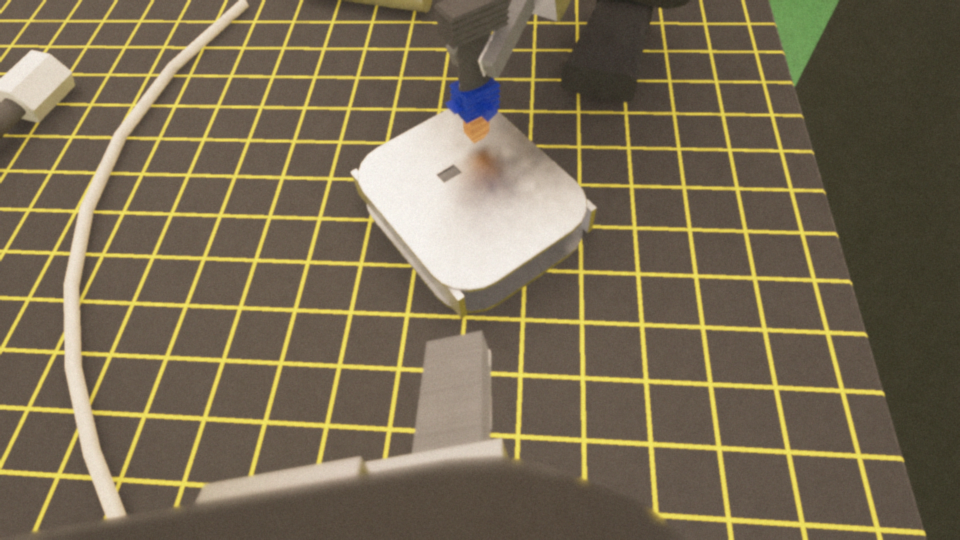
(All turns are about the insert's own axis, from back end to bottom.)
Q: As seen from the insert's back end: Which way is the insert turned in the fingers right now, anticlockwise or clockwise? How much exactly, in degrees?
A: Clockwise, 27°
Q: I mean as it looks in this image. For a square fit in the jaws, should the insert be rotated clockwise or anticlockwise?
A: Anticlockwise
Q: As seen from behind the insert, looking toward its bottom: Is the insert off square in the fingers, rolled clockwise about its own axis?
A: Yes
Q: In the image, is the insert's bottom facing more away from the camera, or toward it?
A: Away
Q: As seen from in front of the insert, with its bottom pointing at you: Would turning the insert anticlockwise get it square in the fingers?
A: No
